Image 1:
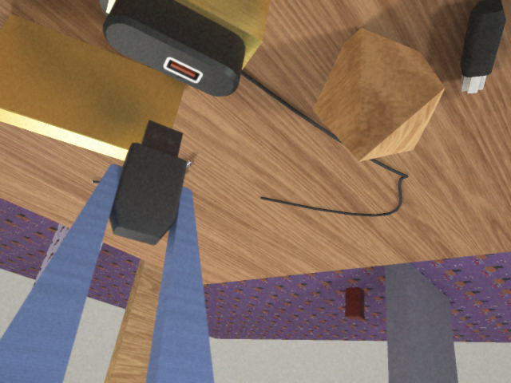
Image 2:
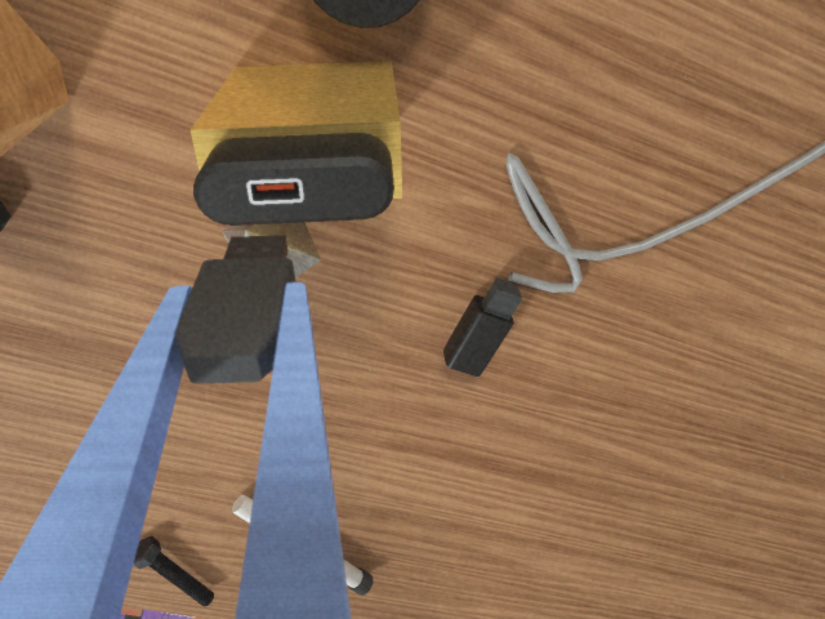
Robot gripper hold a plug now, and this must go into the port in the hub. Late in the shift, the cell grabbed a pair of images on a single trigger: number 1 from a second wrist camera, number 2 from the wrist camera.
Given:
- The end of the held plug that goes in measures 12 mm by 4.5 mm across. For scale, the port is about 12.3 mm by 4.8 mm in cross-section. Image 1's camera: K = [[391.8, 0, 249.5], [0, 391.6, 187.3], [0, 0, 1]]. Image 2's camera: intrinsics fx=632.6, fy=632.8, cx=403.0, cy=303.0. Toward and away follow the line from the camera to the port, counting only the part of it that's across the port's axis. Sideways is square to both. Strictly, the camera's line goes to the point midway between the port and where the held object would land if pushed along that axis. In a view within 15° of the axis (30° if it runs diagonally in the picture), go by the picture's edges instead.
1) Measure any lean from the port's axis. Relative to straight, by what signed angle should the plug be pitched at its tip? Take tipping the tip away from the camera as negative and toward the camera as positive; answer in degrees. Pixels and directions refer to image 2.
-5°
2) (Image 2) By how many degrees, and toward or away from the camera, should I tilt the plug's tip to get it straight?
5 degrees, away from the camera.
